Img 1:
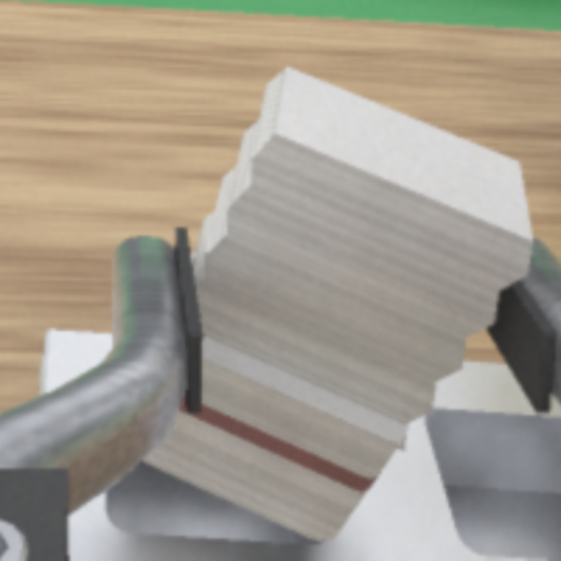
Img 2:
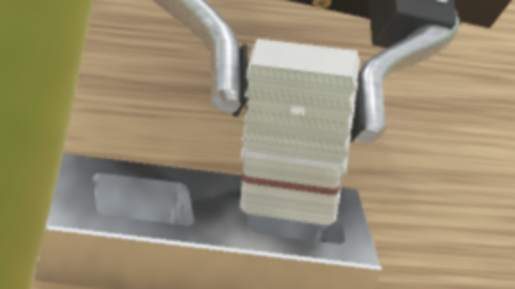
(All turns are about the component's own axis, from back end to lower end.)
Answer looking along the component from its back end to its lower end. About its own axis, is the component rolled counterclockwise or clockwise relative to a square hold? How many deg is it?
Clockwise, 15°

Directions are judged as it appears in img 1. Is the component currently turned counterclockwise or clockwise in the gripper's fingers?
Clockwise

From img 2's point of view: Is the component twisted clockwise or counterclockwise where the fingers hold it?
Clockwise
